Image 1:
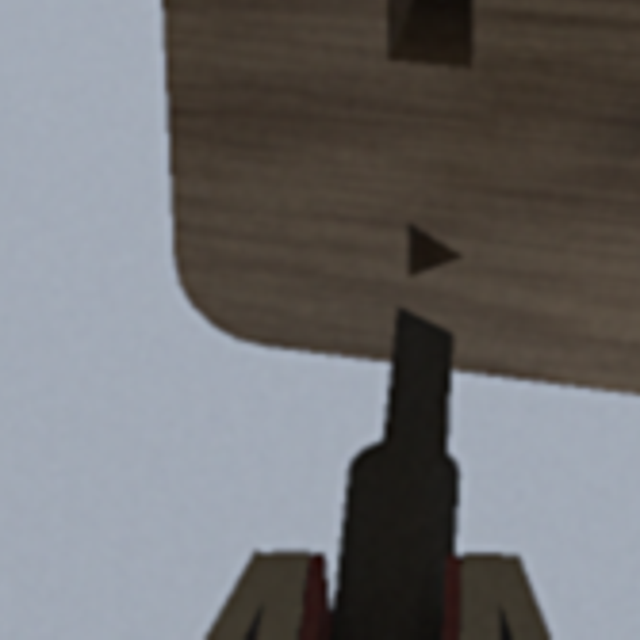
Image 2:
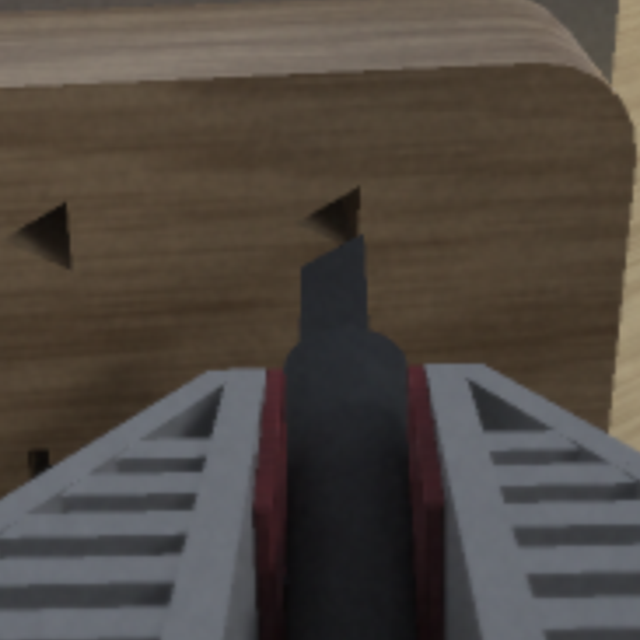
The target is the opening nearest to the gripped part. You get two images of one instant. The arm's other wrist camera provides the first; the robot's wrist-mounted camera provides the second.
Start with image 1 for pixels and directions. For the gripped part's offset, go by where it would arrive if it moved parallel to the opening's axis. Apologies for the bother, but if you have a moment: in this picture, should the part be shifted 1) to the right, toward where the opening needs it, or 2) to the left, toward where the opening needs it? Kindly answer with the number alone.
2
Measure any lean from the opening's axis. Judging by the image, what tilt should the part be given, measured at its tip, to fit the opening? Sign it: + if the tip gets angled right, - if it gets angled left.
7°
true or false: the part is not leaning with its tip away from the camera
false
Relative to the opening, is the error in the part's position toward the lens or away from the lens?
Away from the lens
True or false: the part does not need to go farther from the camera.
True
